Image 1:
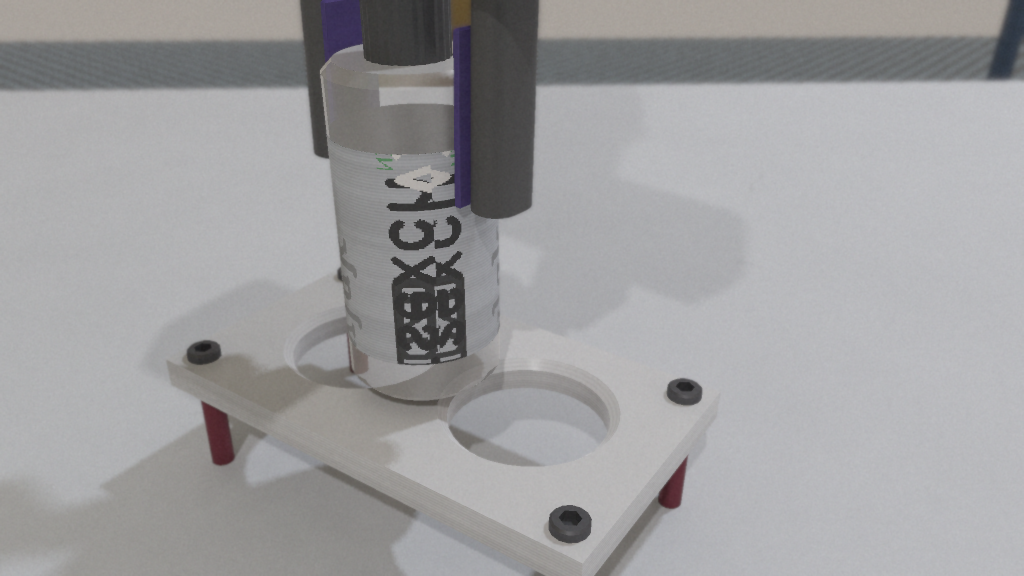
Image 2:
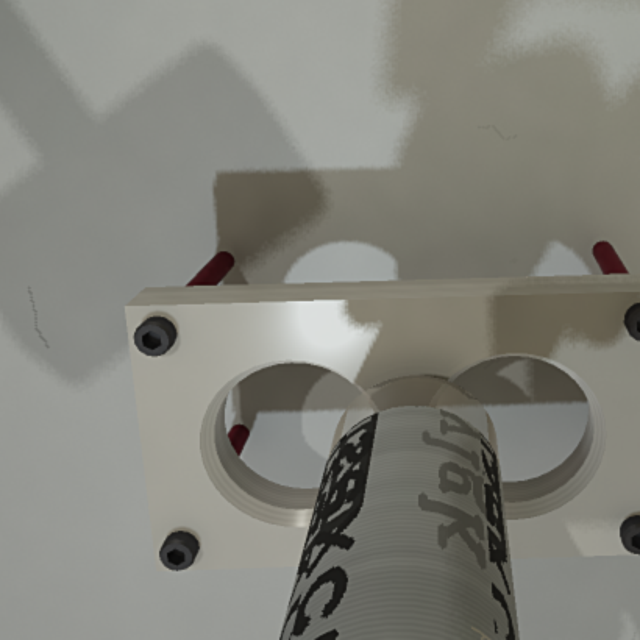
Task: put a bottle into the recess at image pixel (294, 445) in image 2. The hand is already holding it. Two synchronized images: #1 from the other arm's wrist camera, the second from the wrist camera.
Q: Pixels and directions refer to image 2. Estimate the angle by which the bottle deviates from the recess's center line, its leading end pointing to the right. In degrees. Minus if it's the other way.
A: -1.1

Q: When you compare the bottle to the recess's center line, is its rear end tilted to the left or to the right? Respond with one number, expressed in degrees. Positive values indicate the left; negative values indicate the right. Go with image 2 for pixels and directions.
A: -1.1

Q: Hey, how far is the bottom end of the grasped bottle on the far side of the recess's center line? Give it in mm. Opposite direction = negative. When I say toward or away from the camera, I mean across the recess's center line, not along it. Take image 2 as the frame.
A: -8.0

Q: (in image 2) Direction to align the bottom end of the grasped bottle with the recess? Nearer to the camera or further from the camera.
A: further
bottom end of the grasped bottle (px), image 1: (426, 363)
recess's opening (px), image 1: (528, 407)
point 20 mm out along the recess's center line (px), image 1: (531, 317)
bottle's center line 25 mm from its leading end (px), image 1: (420, 252)
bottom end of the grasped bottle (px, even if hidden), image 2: (416, 441)
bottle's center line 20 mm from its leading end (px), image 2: (407, 551)
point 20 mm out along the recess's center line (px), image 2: (253, 553)
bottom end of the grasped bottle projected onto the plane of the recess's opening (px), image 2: (417, 431)
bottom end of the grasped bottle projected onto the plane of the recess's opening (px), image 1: (427, 373)

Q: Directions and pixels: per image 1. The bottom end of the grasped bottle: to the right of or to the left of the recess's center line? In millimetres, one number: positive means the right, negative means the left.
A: -20.2
